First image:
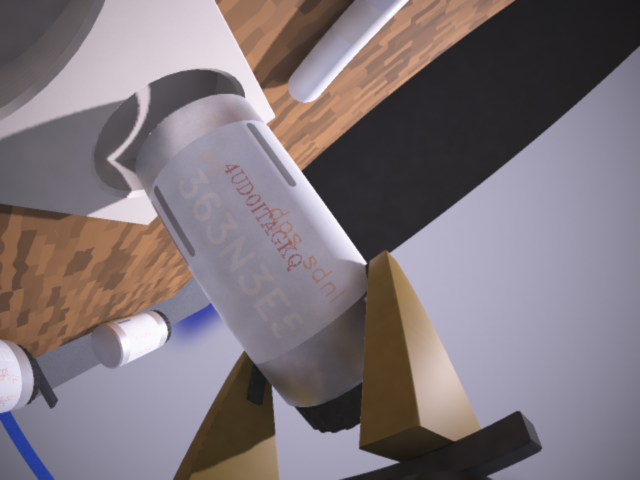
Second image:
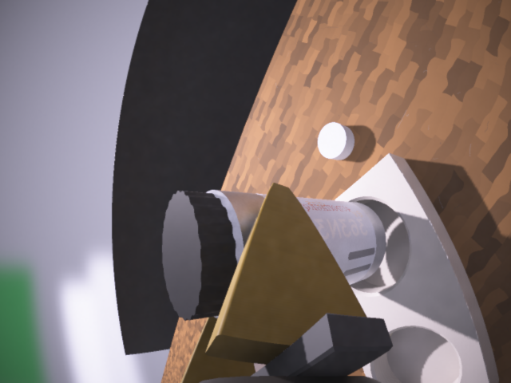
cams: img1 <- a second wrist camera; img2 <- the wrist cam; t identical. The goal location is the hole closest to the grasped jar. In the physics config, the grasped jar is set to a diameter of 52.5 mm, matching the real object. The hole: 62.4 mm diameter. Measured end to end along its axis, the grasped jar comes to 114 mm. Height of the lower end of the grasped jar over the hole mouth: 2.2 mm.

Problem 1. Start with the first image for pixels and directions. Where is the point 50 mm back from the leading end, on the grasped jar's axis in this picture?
[262, 245]

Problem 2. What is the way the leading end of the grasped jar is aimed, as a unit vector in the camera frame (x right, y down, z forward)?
[-0.58, -0.82, 0.03]

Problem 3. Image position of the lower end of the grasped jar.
[194, 140]

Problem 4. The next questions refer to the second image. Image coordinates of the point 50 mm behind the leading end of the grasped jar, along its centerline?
[299, 248]

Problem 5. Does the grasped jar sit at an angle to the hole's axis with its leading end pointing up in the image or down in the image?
down

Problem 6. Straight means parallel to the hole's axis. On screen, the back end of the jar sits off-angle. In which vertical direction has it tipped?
Up

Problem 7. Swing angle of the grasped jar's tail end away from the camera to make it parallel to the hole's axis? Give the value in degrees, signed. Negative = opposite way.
1

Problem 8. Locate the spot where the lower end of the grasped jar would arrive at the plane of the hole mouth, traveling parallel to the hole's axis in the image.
[354, 241]

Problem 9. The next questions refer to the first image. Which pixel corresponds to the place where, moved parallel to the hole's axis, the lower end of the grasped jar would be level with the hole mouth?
[191, 136]

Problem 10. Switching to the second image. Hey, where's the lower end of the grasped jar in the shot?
[352, 241]

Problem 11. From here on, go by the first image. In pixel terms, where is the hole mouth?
[172, 140]

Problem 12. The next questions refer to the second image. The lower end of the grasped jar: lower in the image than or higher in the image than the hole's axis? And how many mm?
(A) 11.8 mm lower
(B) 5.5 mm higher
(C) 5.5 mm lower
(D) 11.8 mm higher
B

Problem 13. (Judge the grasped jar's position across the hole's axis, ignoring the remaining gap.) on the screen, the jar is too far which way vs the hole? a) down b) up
b

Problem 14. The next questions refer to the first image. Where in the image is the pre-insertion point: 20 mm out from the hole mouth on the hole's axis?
[196, 178]

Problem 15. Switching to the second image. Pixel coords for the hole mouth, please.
[364, 247]

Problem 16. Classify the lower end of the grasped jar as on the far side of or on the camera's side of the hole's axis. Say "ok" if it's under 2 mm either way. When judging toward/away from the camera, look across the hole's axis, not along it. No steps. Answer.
far side

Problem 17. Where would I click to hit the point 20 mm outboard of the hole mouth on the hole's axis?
[347, 252]

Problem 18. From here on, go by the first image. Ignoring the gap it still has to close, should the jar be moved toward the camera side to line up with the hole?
Yes

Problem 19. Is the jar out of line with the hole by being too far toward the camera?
No
